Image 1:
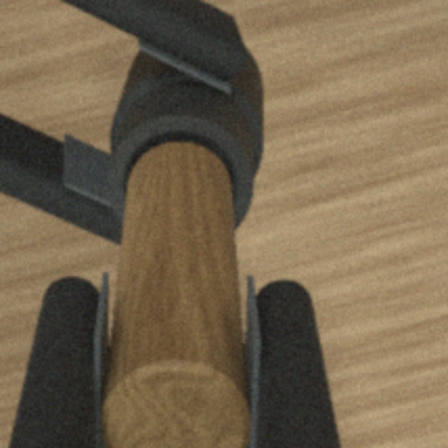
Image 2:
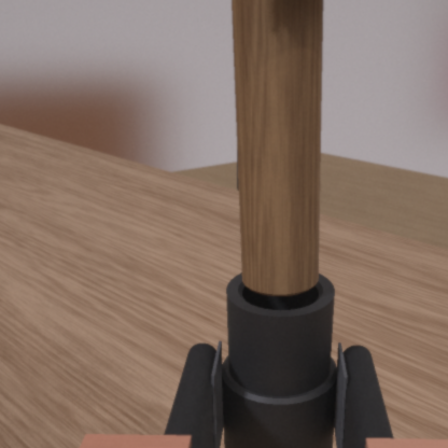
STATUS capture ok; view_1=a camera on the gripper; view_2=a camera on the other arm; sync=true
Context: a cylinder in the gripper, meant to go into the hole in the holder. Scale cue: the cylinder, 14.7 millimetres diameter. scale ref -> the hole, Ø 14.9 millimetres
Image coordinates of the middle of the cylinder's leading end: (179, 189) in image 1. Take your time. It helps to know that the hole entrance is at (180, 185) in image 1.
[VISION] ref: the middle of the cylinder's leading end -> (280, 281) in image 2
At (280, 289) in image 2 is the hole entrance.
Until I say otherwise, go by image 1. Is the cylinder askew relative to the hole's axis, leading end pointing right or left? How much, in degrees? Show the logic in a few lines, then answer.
Leading end at (179, 189)
50 mm back along its center line: (177, 351)
If it were straight, that would be at (154, 350)
The difference has a component of 22.0 px right
At about 9.26 px/mm, that's 22.0 / 9.26 = 2.4 mm
Its tail end leans asin(2.4 / 50) = 3° that way, so its leading end points left
So: left, 3°
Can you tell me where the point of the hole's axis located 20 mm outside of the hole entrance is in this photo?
(172, 238)
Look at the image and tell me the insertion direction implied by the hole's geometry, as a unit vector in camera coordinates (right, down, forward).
[0.04, -0.37, 0.93]
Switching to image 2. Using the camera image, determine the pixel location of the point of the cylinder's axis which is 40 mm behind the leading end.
(278, 61)
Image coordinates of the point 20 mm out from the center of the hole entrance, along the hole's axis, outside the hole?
(281, 190)
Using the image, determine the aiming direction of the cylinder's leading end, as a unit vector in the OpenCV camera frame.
[0.01, 0.88, 0.48]
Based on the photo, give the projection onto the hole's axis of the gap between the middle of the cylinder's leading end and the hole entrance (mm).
1.8 mm
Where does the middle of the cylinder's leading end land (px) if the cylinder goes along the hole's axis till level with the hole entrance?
(280, 289)
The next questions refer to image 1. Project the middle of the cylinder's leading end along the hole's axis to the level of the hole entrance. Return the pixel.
(180, 185)
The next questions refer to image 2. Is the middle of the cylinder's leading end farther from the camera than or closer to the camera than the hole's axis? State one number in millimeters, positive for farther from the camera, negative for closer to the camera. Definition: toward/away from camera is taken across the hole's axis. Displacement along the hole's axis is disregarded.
0.0
